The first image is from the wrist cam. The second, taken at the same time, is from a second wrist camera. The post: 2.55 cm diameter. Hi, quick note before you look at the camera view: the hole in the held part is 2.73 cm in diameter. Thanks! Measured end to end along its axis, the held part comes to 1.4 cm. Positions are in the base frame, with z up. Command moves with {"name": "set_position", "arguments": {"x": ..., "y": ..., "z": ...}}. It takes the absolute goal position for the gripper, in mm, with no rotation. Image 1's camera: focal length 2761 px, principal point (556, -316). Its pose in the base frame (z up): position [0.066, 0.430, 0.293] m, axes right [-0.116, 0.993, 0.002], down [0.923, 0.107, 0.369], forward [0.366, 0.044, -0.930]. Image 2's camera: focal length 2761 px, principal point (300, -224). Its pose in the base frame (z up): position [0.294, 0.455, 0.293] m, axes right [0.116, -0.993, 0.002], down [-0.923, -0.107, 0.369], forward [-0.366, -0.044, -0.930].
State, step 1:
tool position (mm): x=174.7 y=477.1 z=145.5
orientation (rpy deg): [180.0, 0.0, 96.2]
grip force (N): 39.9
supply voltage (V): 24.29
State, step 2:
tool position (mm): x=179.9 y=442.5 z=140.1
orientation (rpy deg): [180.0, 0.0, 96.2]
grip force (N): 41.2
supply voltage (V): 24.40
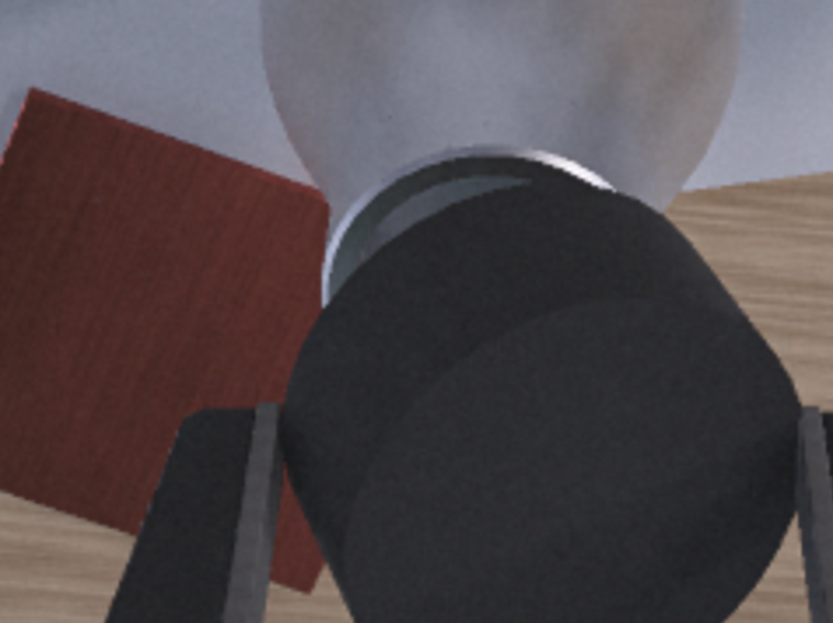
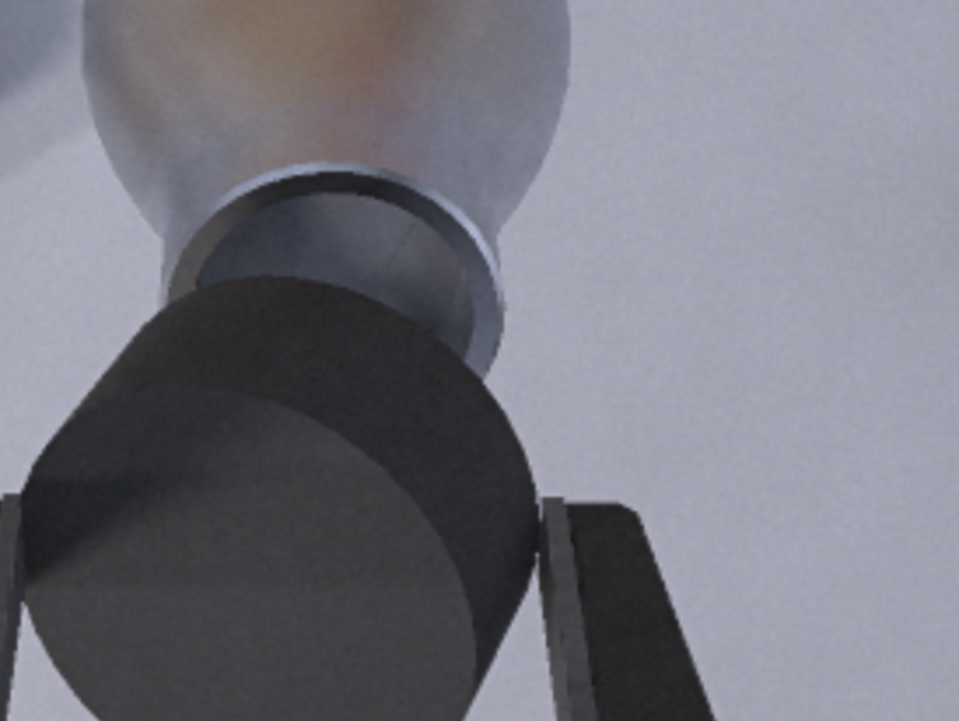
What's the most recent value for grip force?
41.2 N
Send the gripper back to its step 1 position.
{"name": "set_position", "arguments": {"x": 174.7, "y": 477.1, "z": 145.5}}
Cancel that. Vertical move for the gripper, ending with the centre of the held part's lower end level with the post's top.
{"name": "set_position", "arguments": {"x": 179.9, "y": 442.5, "z": 125.0}}
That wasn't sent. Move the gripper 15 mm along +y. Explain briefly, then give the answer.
Now at x=179.9 y=442.5 z=140.1
Move by x=0.0 y=15.0 z=0.0
x: 179.9 + 0.0 = 179.9
y: 442.5 + 15.0 = 457.5
z: 140.1 + 0.0 = 140.1
=> {"name": "set_position", "arguments": {"x": 179.9, "y": 457.5, "z": 140.1}}
